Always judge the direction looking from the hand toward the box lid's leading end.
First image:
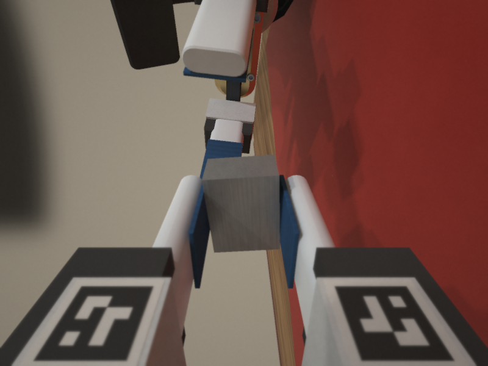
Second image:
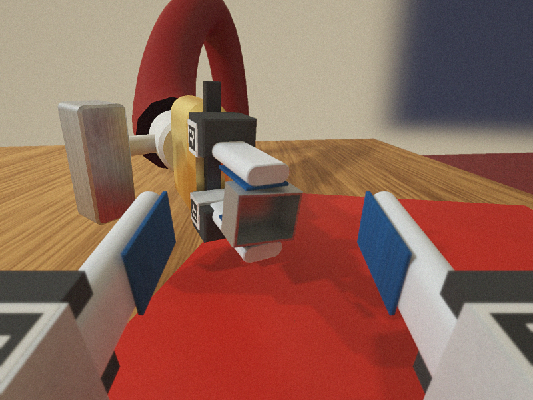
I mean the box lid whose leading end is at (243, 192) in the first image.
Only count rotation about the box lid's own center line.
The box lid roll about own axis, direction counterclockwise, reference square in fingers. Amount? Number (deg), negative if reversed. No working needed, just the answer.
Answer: 4
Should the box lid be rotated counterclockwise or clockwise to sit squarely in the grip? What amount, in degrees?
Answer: Clockwise, 4°
